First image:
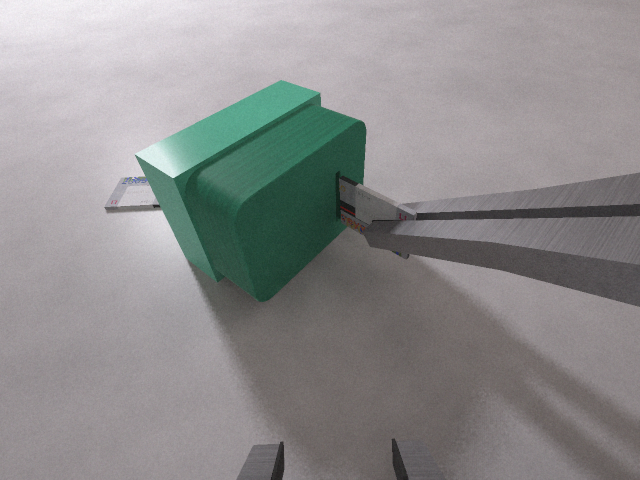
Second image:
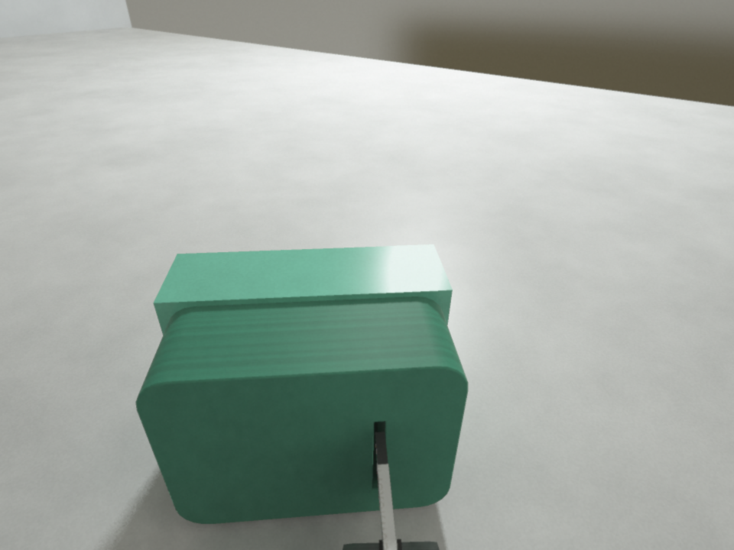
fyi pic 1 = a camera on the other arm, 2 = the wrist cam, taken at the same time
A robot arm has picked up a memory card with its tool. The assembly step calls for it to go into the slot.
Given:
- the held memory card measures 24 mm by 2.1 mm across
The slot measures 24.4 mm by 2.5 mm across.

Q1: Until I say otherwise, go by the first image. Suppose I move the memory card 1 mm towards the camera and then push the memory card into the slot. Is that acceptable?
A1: Not yet. Twist the memory card 3° clockwise, as seen from its rear end. Then make that move, and slide it straight in.
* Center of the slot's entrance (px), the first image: x=338, y=197
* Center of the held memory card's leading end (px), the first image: x=341, y=200
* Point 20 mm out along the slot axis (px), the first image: x=381, y=218
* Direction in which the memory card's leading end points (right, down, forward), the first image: [-0.75, -0.46, 0.48]
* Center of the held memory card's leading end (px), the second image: x=381, y=465
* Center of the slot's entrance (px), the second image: x=378, y=457
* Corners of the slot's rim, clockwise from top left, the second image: x=374, y=422, x=386, y=421, x=382, y=488, x=372, y=489
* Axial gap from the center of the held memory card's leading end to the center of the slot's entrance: 1 mm
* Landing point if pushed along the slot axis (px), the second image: x=381, y=460
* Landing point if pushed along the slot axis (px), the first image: x=338, y=199
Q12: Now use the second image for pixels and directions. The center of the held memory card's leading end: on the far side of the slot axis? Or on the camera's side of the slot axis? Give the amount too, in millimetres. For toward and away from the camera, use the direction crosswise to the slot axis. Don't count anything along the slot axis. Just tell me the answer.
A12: Far side, 1 mm
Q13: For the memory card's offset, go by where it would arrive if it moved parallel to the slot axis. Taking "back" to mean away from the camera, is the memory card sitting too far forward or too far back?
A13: too far back
